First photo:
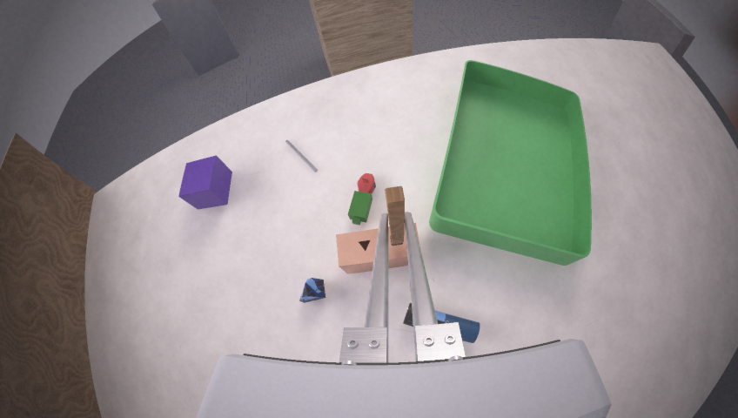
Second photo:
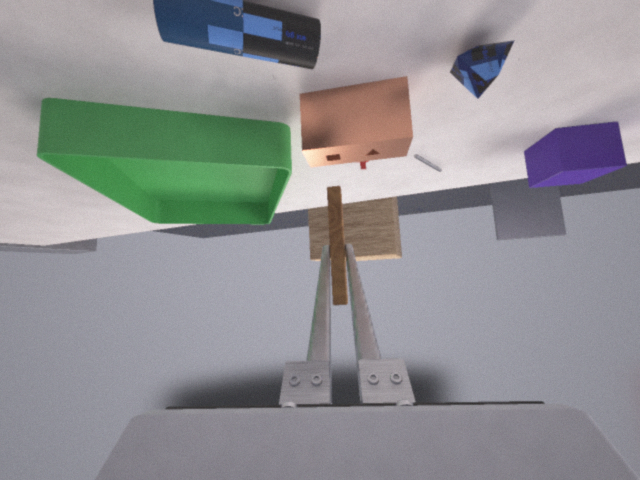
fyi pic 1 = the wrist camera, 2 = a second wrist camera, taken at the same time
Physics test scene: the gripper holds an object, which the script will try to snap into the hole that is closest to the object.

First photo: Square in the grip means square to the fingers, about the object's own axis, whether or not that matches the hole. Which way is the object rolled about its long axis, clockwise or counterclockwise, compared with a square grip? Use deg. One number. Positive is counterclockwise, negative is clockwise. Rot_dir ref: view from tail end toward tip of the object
+6
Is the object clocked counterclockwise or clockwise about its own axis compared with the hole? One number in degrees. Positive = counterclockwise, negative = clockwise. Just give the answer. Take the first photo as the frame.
0
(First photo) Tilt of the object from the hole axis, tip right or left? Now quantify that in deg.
0 degrees
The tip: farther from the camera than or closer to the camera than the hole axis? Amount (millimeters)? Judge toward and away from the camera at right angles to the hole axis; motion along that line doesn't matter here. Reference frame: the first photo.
5.9 mm closer
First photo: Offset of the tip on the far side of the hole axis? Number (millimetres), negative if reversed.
-5.9
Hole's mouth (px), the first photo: (396, 239)
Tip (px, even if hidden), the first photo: (397, 238)
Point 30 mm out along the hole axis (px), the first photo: (395, 228)
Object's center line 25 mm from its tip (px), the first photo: (396, 227)
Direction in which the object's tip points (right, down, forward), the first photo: [0.08, 0.39, 0.92]
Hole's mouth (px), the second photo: (333, 157)
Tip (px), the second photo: (334, 187)
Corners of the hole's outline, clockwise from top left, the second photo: (325, 155), (339, 153), (341, 159), (327, 161)
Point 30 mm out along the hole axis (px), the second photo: (335, 197)
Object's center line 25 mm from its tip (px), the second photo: (336, 223)
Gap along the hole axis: 24.7 mm
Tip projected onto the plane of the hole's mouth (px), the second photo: (332, 154)
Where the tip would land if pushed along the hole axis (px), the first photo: (397, 246)
